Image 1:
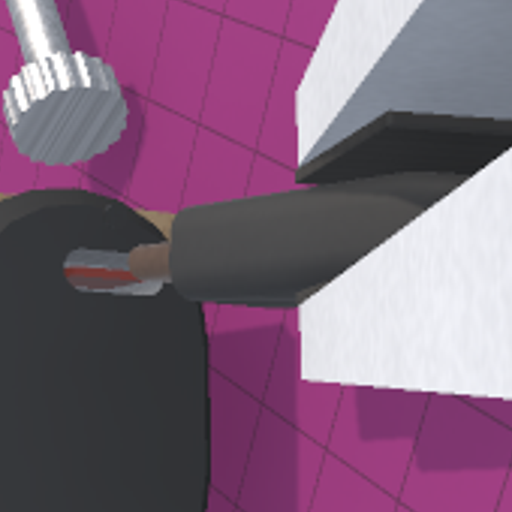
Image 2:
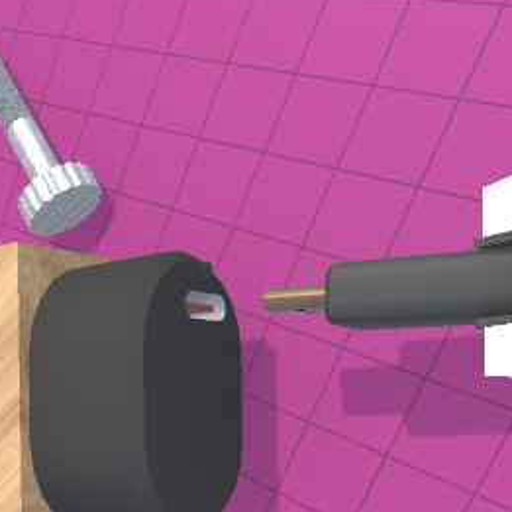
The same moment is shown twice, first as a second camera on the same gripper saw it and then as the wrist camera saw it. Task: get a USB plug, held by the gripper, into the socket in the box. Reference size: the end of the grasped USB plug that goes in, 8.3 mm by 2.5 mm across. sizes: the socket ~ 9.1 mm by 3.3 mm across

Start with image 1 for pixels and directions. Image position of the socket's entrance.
[114, 272]
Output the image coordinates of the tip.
[170, 266]
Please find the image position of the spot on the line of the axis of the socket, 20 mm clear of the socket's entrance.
[261, 237]
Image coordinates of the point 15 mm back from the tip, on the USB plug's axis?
[309, 251]
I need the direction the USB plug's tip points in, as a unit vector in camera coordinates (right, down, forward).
[-0.69, -0.04, 0.72]
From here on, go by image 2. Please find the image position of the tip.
[275, 302]
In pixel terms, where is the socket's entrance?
[205, 306]
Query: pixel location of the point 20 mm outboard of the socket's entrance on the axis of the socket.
[384, 282]
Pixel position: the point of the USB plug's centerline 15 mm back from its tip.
[426, 292]
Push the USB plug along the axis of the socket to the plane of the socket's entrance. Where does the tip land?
[205, 311]
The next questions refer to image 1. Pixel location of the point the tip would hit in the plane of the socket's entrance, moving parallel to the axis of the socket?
[113, 280]
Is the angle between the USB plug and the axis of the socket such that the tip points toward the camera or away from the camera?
Toward
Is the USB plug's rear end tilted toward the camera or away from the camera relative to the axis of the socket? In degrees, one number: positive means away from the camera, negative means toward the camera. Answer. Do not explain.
5
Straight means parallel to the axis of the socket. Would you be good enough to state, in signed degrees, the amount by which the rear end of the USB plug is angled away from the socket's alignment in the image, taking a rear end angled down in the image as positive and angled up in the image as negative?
+4°
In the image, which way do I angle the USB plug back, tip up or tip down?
Tip down
